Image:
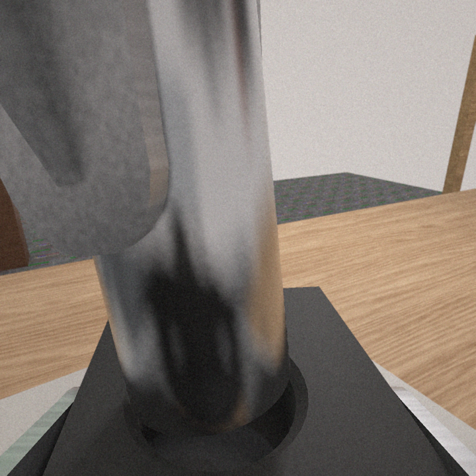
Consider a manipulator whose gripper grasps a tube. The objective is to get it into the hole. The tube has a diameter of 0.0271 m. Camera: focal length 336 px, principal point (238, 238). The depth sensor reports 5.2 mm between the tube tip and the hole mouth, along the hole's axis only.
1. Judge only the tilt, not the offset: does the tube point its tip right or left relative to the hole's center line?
right

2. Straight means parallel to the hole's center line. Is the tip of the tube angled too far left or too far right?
Too far right

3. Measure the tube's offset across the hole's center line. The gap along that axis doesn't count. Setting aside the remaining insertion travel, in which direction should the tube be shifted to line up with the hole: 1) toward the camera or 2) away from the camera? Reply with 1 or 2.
2

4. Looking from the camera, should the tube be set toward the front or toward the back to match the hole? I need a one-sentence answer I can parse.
It should be set toward the back.

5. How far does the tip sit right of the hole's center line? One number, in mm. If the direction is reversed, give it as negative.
-1.2

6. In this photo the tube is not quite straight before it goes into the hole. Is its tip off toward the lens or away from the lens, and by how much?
Toward the lens, 6°

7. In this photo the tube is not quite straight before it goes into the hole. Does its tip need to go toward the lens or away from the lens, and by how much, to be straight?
Away from the lens, 6°

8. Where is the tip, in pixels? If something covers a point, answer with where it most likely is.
(210, 370)

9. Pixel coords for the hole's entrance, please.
(217, 385)

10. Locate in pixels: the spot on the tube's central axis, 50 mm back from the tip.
(155, 44)

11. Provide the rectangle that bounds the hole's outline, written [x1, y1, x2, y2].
[135, 336, 296, 461]

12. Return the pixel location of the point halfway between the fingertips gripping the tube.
(178, 216)

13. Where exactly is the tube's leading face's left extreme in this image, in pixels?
(130, 382)

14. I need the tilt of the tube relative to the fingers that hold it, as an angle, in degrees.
7 degrees

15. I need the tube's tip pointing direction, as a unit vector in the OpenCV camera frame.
[0.12, 0.96, 0.27]

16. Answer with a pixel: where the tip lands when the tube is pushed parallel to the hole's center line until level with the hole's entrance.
(210, 393)

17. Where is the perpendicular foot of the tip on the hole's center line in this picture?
(217, 362)
